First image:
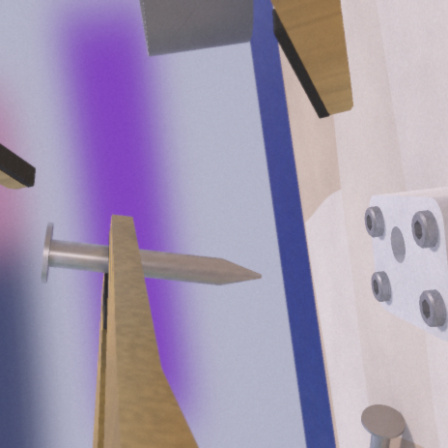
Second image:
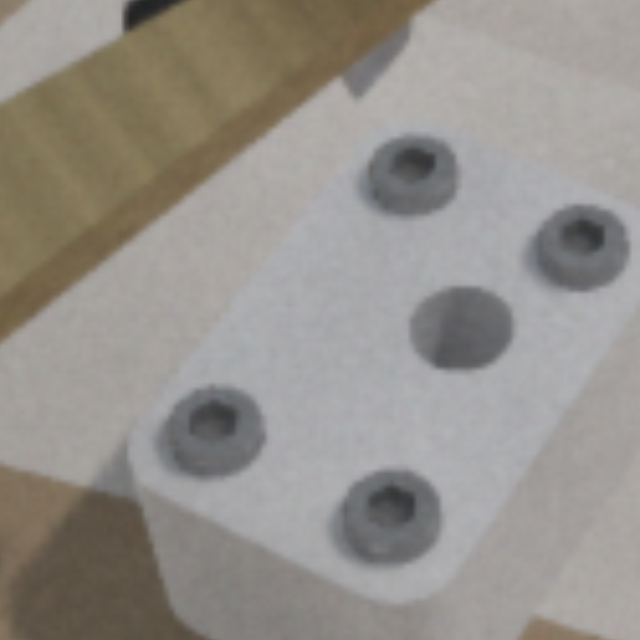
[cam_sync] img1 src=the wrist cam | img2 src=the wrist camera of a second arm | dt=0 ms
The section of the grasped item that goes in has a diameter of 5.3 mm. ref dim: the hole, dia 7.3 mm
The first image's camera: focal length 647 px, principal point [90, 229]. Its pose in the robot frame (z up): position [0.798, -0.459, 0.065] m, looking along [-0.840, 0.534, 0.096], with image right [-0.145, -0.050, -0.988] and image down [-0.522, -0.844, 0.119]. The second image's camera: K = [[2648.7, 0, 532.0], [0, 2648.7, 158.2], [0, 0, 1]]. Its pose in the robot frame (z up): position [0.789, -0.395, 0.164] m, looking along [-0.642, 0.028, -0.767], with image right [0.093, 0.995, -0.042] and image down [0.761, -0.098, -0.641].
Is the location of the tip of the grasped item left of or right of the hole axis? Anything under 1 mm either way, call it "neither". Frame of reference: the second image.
Left
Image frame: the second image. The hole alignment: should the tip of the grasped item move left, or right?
Right
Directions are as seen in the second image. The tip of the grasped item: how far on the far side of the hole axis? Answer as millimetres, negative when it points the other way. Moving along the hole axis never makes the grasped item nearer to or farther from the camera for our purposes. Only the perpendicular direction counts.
-2
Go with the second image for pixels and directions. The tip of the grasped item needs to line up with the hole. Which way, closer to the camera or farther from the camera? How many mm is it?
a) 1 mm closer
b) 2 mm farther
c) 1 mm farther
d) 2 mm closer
b
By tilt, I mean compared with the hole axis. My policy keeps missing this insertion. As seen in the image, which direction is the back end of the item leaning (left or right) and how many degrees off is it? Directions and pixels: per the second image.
Right, 7 degrees
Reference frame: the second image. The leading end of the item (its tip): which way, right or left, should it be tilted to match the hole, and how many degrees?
Right, 7°
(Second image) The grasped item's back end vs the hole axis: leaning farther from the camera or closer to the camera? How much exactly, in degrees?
Closer, 13°
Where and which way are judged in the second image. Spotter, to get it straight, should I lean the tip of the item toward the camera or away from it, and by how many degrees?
Toward the camera, 13°
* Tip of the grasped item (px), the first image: [261, 276]
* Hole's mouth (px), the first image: [397, 244]
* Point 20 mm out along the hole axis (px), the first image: [294, 256]
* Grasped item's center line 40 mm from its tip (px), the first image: [56, 253]
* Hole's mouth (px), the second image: [461, 328]
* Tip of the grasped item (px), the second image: [357, 94]
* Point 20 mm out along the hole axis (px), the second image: [441, 139]
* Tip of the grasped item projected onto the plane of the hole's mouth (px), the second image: [394, 362]
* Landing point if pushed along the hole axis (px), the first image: [408, 260]
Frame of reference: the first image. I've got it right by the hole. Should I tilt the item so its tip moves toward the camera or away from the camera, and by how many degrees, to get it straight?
Tip toward the camera, 8°
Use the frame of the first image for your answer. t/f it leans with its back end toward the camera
true
